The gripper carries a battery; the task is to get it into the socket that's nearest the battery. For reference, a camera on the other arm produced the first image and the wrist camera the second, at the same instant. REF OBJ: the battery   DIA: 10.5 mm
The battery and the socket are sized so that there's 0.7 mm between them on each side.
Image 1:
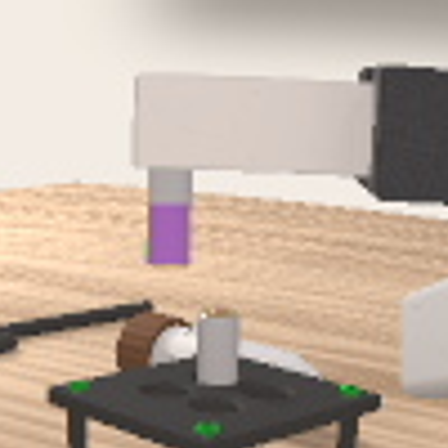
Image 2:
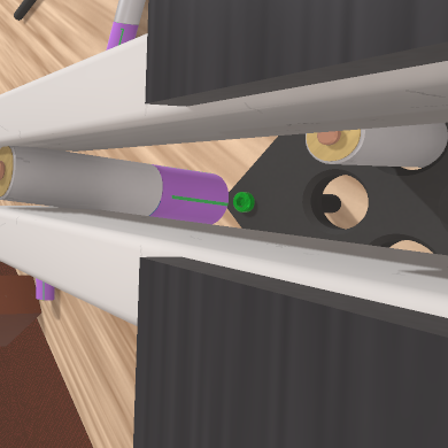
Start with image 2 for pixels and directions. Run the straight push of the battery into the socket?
No. Swing the battery's back end 6 deg toward the bottom of the picture, pivoting on its tip. Then guide it straight in.
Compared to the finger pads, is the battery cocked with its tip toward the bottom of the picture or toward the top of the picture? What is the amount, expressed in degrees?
6 deg down
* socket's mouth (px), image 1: (166, 389)
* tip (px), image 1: (168, 264)
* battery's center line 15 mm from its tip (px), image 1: (169, 202)
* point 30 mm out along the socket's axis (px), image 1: (168, 268)
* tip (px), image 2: (208, 199)
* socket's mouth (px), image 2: (333, 201)
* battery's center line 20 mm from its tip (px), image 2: (119, 187)
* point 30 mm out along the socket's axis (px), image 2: (213, 199)
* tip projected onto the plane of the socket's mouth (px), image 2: (334, 201)
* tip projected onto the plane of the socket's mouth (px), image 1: (166, 389)
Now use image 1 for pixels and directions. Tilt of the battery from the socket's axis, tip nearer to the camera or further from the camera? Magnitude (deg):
6 deg nearer
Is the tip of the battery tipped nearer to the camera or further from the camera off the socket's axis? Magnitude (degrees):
6 deg nearer
